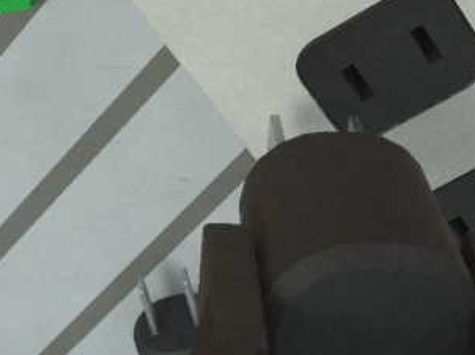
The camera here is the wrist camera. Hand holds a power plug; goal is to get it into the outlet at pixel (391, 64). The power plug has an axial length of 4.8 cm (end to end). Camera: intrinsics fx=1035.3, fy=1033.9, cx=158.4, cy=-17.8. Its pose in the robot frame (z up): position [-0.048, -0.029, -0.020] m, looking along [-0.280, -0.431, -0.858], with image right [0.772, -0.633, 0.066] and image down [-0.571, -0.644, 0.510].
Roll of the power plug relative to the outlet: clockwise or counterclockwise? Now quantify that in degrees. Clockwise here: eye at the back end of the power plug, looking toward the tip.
37.1° clockwise

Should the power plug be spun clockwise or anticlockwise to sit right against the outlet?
anticlockwise

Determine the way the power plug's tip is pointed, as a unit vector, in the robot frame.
[-0.05, -0.15, -0.99]

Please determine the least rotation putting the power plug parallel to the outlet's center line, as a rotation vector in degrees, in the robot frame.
[2, -2, 0]

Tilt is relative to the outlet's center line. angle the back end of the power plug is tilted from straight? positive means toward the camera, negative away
+3.0°

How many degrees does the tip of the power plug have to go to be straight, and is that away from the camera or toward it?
3.0°, toward the camera

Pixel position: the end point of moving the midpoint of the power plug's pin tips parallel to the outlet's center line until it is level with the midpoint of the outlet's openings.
(306, 108)

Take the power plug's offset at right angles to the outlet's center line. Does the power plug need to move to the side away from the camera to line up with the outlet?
No

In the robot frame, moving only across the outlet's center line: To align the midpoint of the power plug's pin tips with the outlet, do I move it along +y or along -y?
-y

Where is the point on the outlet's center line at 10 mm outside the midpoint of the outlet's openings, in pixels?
(405, 96)

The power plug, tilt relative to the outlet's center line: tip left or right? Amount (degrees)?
1.4° left

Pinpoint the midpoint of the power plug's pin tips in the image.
(312, 131)

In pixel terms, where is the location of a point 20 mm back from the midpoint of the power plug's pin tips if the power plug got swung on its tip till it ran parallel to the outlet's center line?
(331, 210)

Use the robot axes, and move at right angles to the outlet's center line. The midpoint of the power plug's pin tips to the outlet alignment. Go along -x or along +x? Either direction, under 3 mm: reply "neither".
+x

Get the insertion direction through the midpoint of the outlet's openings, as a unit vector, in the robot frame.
[-0.01, -0.10, -0.99]
